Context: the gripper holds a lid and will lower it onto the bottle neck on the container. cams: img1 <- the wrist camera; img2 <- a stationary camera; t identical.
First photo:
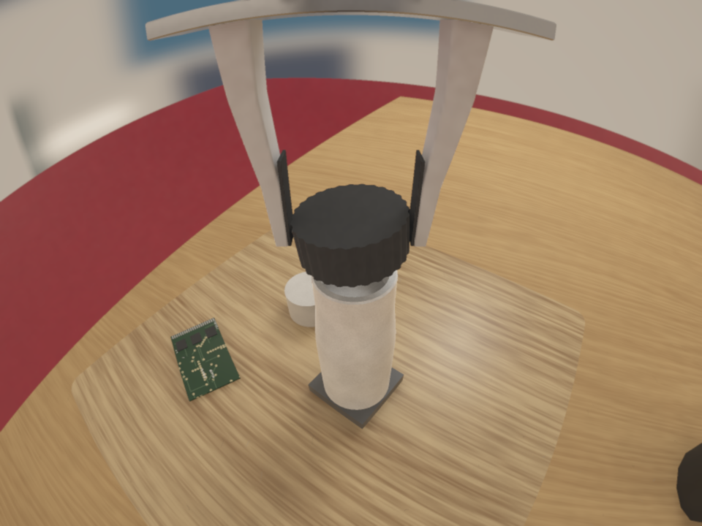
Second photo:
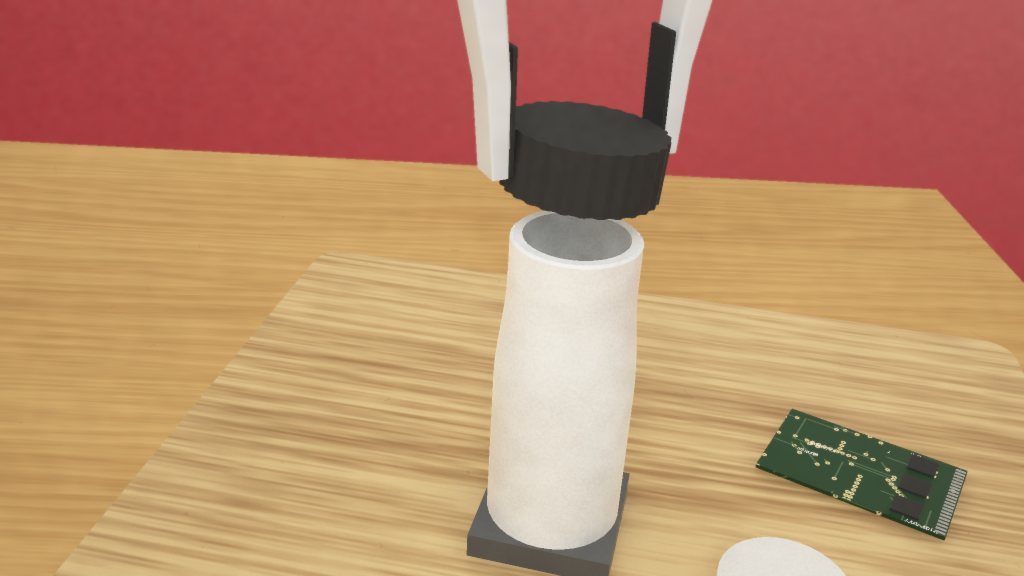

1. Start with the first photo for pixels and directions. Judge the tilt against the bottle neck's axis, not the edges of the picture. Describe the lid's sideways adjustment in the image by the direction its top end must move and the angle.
Right, 5°

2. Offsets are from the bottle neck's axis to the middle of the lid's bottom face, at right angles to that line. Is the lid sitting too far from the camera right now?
No

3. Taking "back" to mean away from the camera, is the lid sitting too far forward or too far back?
too far forward

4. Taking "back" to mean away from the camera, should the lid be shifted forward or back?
back
